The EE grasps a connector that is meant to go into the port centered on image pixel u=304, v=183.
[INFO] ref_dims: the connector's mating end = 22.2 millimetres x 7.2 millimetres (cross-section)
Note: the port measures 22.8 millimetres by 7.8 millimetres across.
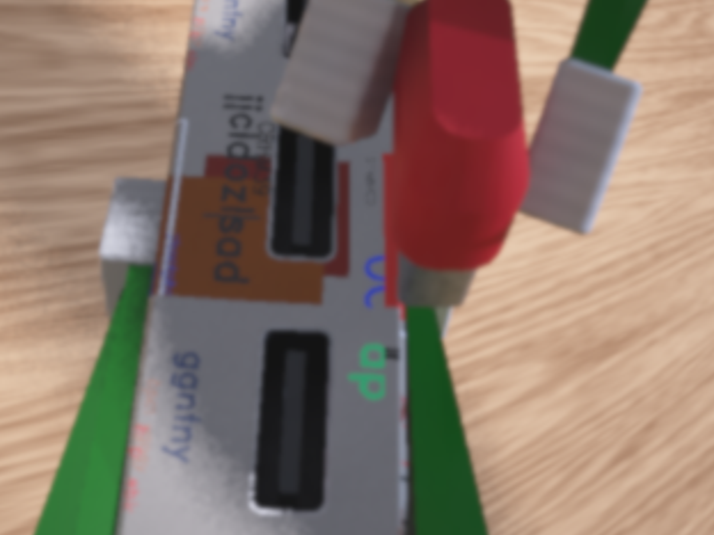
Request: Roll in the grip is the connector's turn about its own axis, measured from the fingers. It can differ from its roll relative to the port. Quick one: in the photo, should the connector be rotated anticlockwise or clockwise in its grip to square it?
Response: It should be rotated clockwise in its grip.
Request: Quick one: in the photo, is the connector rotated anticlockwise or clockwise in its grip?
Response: It's rotated anticlockwise in its grip.
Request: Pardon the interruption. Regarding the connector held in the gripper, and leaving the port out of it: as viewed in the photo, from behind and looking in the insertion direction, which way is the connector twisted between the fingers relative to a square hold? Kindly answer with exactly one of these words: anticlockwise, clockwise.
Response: anticlockwise
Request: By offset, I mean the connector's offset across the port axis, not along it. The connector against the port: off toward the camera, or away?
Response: toward the camera
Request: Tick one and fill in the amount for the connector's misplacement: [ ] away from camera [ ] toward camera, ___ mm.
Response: Toward camera, 13 mm
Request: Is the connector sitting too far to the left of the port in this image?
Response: No
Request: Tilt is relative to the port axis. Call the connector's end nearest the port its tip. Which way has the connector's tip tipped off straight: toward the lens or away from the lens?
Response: Away from the lens, by 3°.
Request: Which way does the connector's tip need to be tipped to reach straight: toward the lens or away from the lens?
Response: Toward the lens, by 3°.
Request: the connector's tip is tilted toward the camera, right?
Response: no
